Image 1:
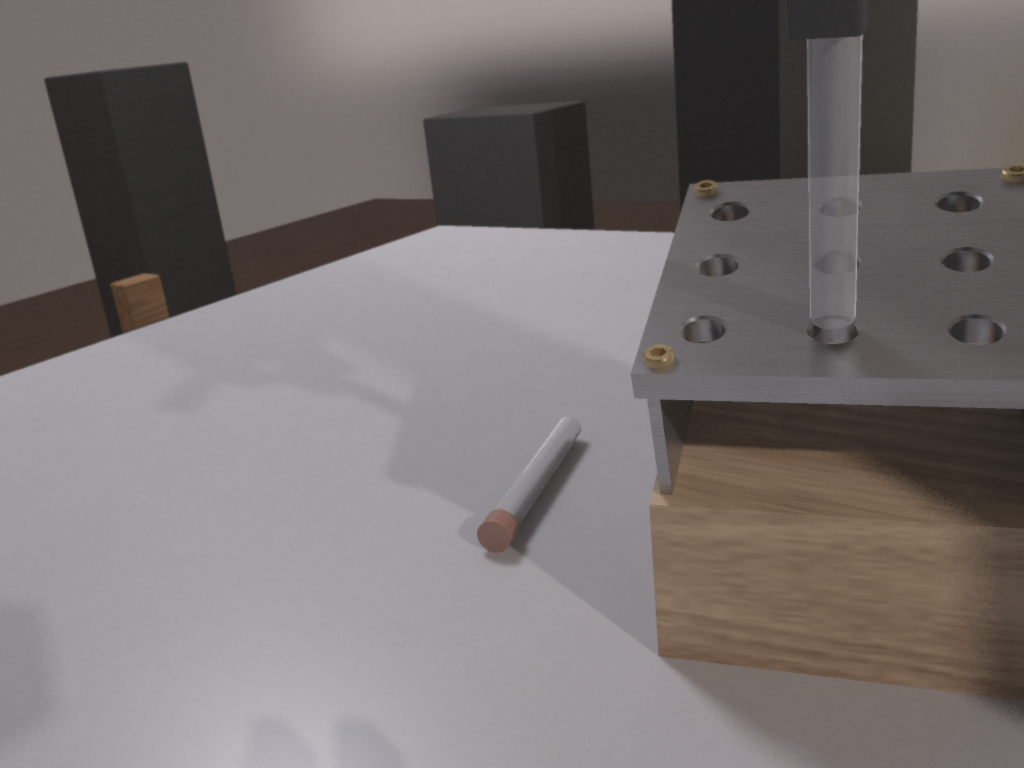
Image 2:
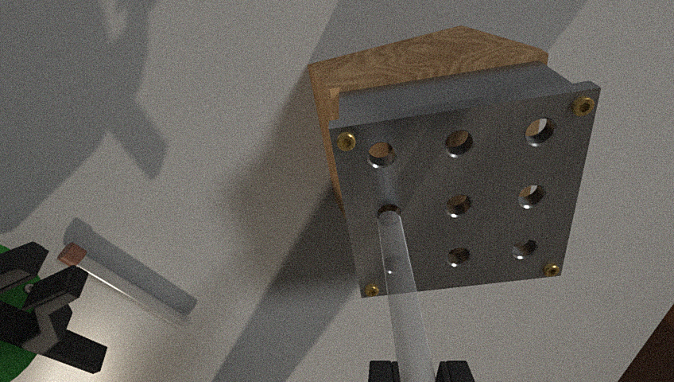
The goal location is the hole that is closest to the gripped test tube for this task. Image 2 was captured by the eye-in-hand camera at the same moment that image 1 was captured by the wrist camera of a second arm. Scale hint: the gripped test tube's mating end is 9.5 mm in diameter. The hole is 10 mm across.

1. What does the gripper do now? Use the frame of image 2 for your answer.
It's lined up and straight, so push it straight in.
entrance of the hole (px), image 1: [833, 329]
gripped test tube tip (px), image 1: [832, 318]
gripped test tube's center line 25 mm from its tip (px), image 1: [833, 217]
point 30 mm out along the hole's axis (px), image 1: [833, 207]
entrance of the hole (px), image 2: [388, 215]
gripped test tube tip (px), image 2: [388, 219]
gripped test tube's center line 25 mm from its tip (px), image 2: [396, 263]
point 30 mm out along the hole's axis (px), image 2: [397, 267]
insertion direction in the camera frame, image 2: [0.00, -0.56, 0.83]
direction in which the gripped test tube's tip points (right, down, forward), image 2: [0.00, -0.56, 0.83]
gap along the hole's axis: 2.9 mm
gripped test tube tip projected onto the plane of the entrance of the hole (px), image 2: [388, 215]
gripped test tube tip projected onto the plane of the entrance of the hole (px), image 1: [832, 329]
